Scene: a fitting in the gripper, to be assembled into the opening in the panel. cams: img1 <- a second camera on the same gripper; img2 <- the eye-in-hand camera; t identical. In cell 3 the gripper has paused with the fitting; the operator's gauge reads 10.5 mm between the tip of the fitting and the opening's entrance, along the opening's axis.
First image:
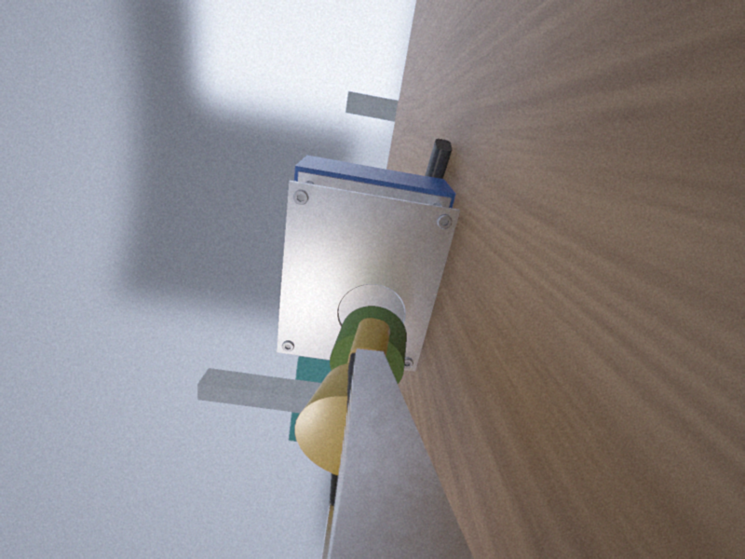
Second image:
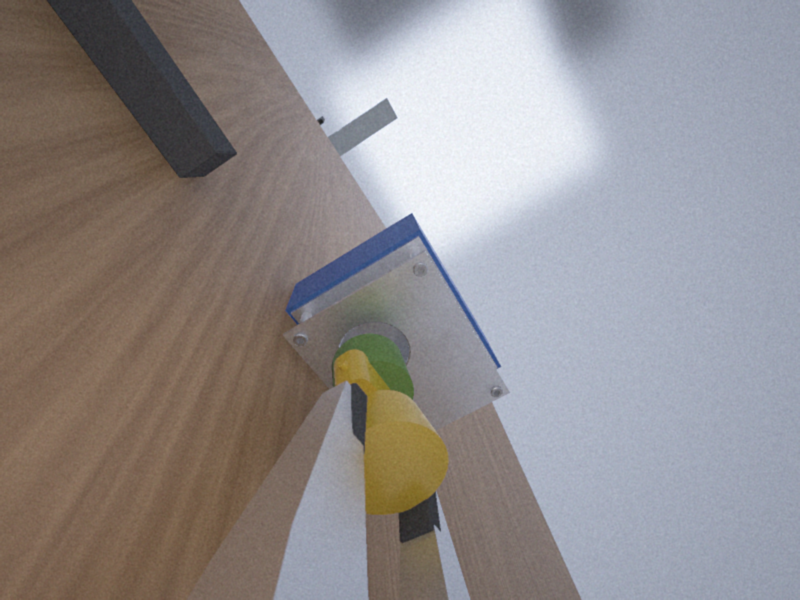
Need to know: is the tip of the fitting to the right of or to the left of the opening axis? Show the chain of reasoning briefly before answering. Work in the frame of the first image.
Tip at (374, 333), opening at (371, 314)
Gap along the axis ≈ 10.5 mm
Pushed straight in, it lands at (374, 321)
Its miss has a component of 2.9 px to the right
Scale that way ≈ 2.06 px/mm
Offset = 2.9 / 2.06 = 1.4 mm
=> Right
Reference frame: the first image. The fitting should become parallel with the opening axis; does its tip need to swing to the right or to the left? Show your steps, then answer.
Tip at (374, 333)
10 mm back along its center line: (371, 345)
If it were straight, that would be at (374, 346)
The difference has a component of 2.8 px to the left
At about 2.28 px/mm, that's 2.8 / 2.28 = 1.2 mm
Its back end leans asin(1.2 / 10) = 7° that way, so its tip points to the right
=> Left
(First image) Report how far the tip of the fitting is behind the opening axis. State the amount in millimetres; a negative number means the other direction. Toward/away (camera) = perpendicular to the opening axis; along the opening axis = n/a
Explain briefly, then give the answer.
The first image: tip at (374, 333), opening at (371, 314)
The second image: tip at (367, 363), opening at (374, 353)
Let g be the gap along the axis, d the offset away from the first image's camera, and s the offset to the right in the first image
s ≈ 1.4 mm
In the first image it looks 8.5 mm out along the axis: 0.52 g + 0.85 d - 0.01 s = 8.5
In the second image it looks 4.2 mm out along the axis: 0.54 g - 0.65 d + 0.53 s = 4.2
Solving: g = 10.6 mm, d = 3.5 mm
=> 3.5
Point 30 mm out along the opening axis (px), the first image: (370, 353)
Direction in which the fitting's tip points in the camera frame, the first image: [0.13, -0.42, 0.90]
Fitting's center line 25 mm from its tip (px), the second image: (374, 397)
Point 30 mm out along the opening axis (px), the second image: (376, 395)
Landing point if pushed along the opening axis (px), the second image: (367, 350)
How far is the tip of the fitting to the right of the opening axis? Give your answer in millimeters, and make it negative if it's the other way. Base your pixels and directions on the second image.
-3.4
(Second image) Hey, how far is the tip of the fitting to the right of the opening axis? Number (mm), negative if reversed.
-3.4
